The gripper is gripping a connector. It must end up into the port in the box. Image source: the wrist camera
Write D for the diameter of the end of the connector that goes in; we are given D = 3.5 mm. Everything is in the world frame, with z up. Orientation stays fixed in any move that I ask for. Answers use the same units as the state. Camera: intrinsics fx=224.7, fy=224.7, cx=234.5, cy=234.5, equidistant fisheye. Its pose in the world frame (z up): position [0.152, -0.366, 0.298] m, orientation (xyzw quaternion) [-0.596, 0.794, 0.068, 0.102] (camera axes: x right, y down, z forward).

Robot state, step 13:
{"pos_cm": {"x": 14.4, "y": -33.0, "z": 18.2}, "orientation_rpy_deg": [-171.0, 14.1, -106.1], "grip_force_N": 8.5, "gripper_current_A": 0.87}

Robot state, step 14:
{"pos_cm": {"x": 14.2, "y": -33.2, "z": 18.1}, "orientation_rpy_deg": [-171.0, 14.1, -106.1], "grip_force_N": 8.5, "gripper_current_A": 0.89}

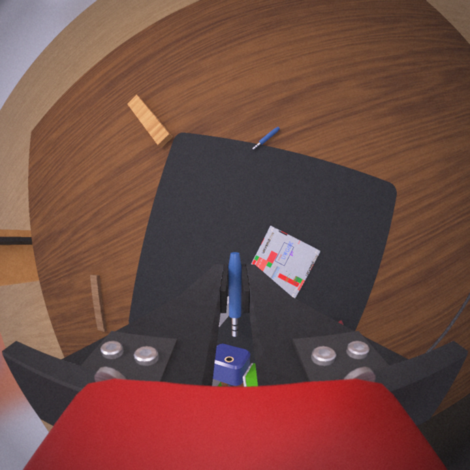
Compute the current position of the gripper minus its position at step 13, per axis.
{"x": -0.2, "y": -0.2, "z": -0.1}

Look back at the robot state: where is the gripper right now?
{"x": 14.2, "y": -33.2, "z": 18.1}

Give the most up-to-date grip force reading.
8.5 N

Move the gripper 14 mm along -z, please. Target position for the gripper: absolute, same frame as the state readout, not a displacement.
{"x": 14.2, "y": -33.2, "z": 16.7}
